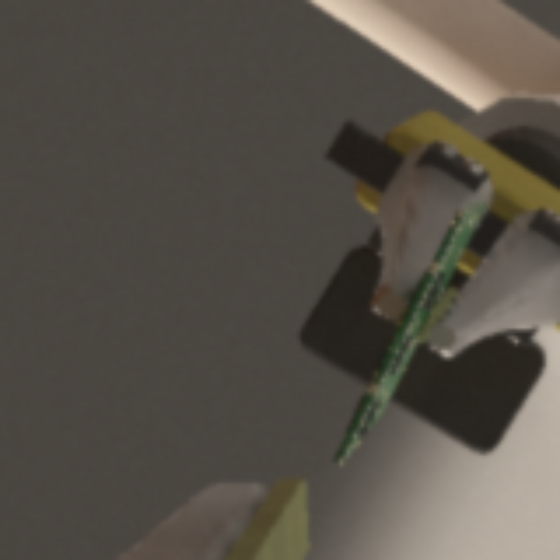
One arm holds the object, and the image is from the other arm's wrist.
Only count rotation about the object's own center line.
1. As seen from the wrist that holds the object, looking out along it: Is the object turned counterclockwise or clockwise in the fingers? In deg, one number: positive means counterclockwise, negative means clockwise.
-6
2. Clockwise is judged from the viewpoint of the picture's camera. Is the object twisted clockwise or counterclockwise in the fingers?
counterclockwise
